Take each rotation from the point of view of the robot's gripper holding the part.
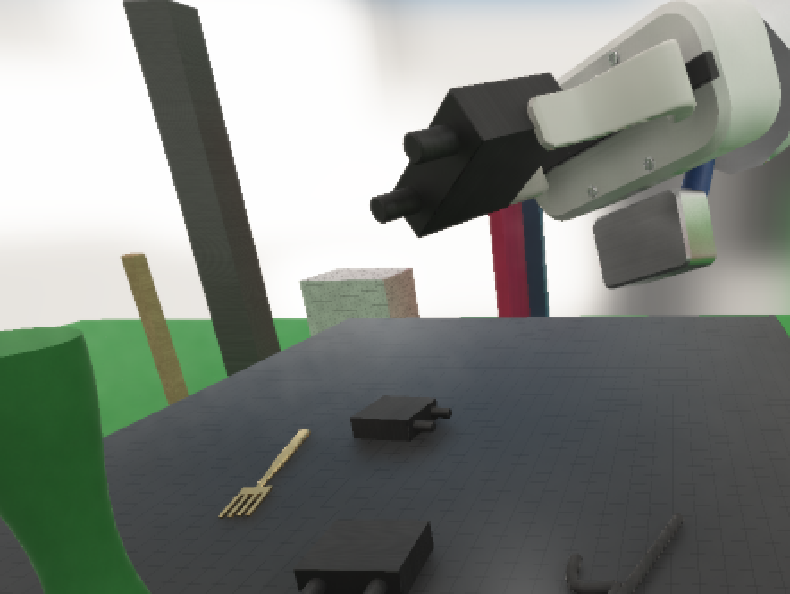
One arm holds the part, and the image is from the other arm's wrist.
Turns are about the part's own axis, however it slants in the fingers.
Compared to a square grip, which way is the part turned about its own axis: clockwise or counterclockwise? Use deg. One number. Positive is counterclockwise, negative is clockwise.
-17
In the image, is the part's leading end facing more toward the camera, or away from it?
toward
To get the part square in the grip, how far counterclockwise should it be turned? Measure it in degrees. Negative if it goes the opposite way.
17
